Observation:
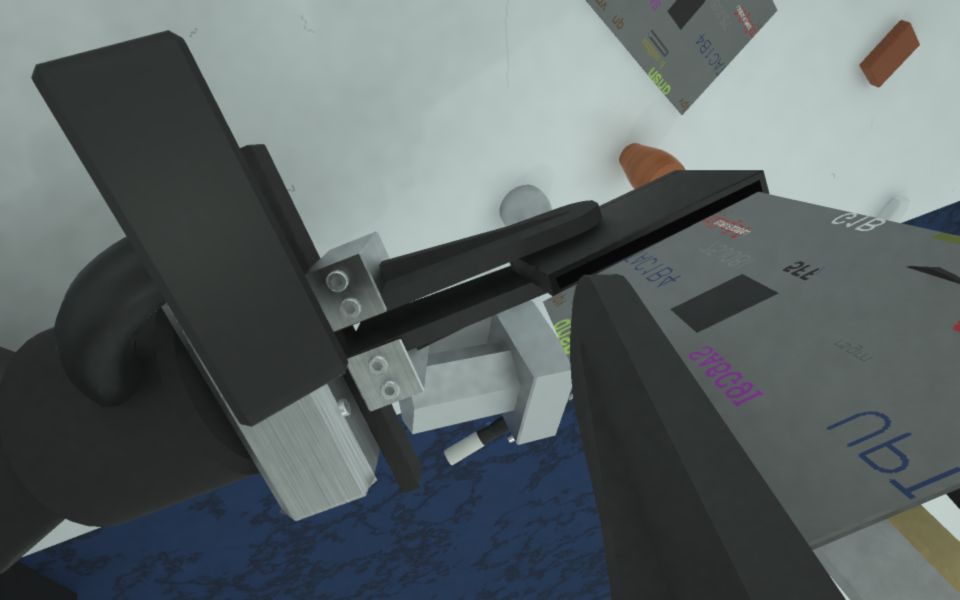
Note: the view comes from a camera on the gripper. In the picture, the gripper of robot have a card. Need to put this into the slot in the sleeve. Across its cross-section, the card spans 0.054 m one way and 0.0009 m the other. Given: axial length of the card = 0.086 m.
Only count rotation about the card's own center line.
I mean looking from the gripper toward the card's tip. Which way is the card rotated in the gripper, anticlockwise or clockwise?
Anticlockwise
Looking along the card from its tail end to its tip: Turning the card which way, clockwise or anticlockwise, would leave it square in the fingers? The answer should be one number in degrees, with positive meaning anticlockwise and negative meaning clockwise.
-26.9
